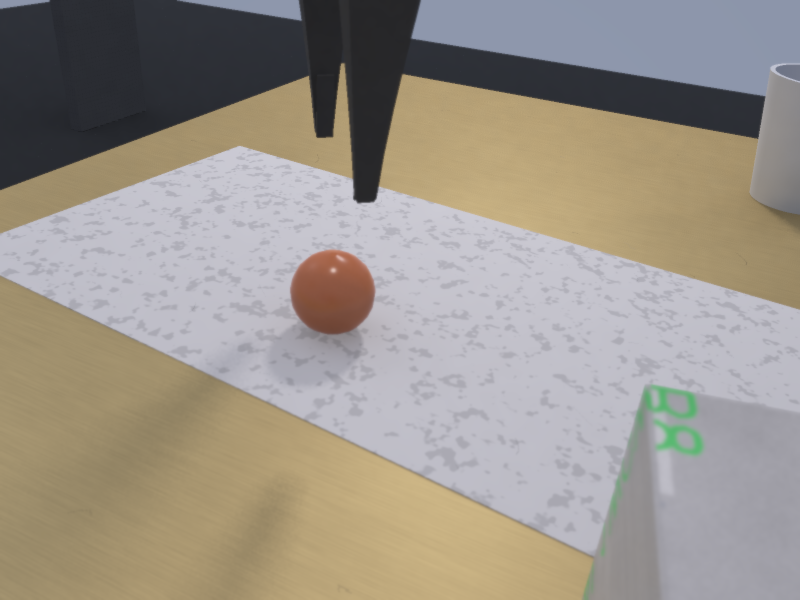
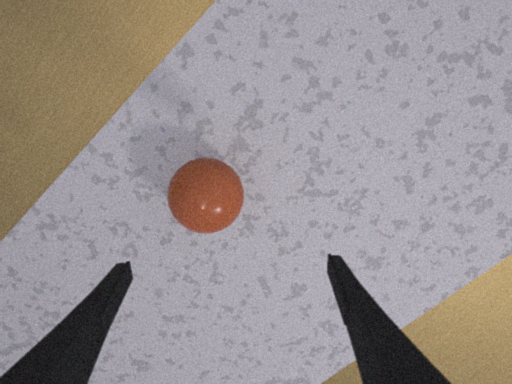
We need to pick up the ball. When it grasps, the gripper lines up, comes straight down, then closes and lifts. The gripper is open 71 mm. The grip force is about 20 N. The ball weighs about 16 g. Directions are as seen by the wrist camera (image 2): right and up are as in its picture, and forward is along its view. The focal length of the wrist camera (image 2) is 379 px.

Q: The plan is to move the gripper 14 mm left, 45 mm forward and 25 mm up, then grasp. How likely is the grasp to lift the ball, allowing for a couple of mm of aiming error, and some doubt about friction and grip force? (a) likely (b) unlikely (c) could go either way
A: a
